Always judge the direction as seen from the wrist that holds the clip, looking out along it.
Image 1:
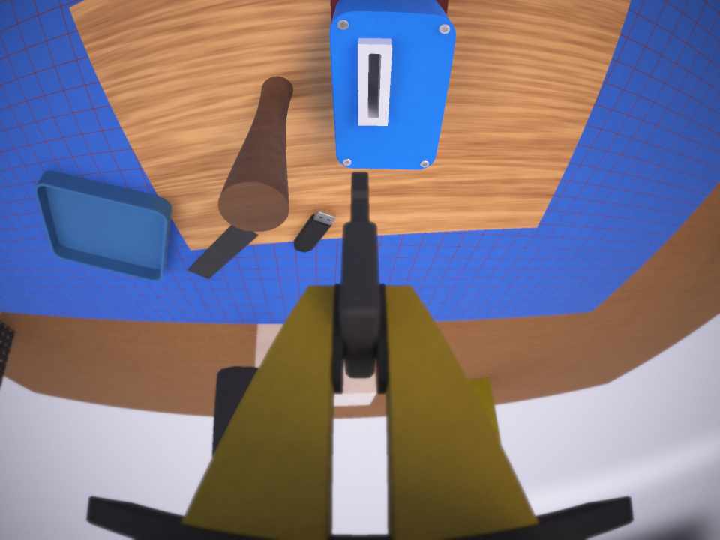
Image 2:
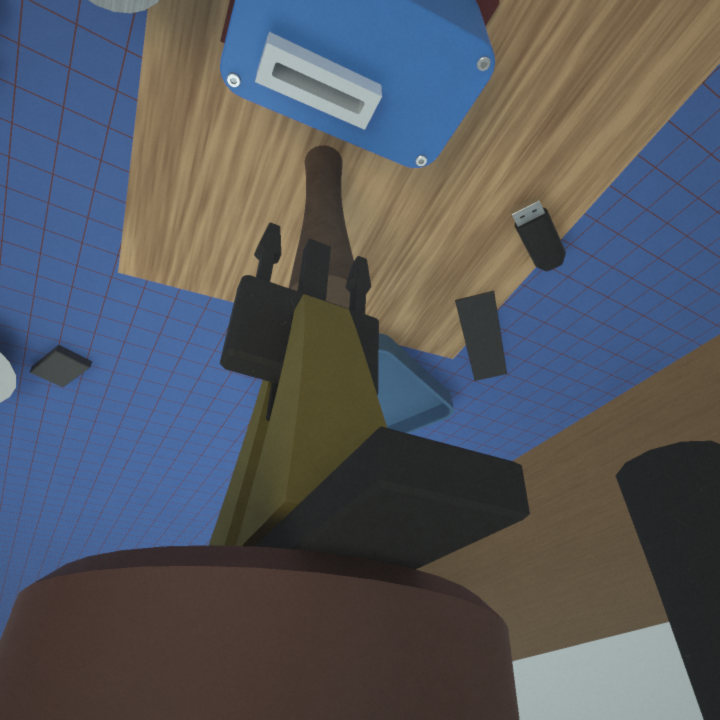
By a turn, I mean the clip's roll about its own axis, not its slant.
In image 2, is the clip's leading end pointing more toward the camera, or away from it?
away
